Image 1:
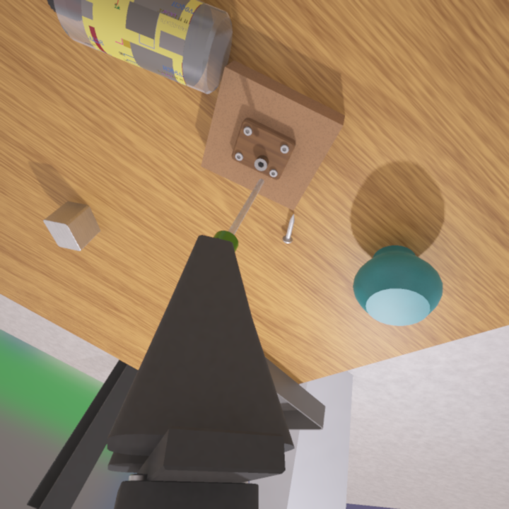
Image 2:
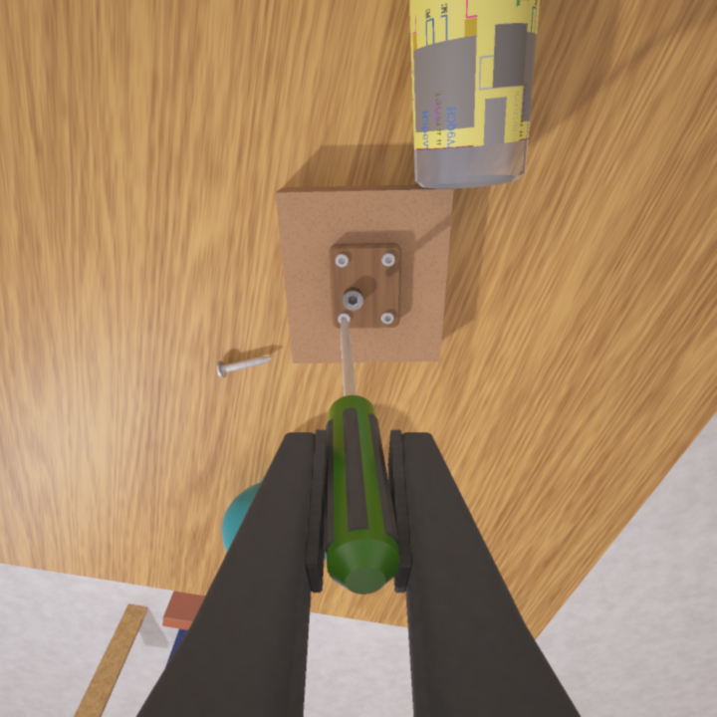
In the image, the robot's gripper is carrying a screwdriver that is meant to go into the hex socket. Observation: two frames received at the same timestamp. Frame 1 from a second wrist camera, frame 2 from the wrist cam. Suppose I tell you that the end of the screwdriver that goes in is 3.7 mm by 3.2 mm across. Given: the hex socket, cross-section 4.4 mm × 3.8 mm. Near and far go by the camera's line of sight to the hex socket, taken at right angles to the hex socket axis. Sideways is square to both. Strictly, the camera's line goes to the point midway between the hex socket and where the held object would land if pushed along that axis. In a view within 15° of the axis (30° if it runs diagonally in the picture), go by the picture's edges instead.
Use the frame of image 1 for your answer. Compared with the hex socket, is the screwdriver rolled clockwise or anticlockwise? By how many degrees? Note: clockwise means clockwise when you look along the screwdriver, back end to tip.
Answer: Can't tell exactly from this view: probably between 12° clockwise and 16° anticlockwise. A closer look or another angle would help.

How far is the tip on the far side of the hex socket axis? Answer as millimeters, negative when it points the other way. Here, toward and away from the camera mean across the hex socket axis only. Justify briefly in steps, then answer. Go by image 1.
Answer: Image 1: tip at [261, 180], hex socket at [260, 164]
Image 2: tip at [344, 323], hex socket at [352, 300]
Let g be the gap along the axis, d the offset away from image 1's camera, and s the offset to the right in image 1
s ≈ 5.5 mm
In image 1 it looks 8.2 mm out along the axis: 0.52 g + 0.86 d - 0.02 s = 8.2
In image 2 it looks -3.1 mm across the axis (right is positive): -1.0 d - 0.02 s = -3.1
Solving: g = 11.0 mm, d = 3.0 mm
Answer: +3.0

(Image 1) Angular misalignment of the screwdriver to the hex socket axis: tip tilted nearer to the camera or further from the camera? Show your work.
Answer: Tip at [261, 180]
50 mm back along its center line: [236, 223]
If it were straight, that would be at [237, 228]
The difference has a component of 4.0 px nearer to the camera
At about 1.39 px/mm, that's 4.0 / 1.39 = 2.9 mm
Its back end leans asin(2.9 / 50) = 3° that way, so its tip points further from the camera
Answer: Further
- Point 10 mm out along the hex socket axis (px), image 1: [256, 172]
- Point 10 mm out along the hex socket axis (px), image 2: [352, 309]
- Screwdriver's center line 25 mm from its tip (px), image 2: [346, 349]
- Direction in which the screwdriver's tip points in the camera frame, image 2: [-0.06, -0.44, 0.89]
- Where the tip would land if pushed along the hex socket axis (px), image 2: [345, 312]
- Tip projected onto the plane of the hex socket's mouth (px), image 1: [266, 172]
